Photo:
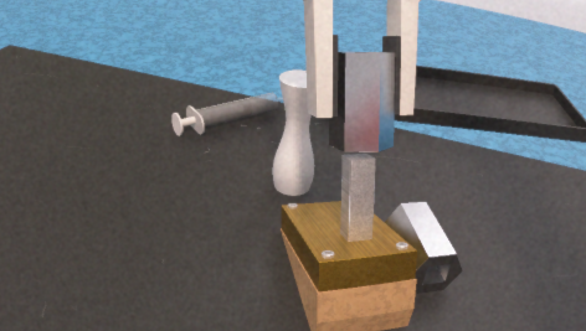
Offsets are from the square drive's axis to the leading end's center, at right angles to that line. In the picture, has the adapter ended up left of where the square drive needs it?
No
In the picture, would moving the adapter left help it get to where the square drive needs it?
Yes
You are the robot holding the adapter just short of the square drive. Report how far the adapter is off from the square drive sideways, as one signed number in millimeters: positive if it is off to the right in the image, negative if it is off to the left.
+1.0 mm
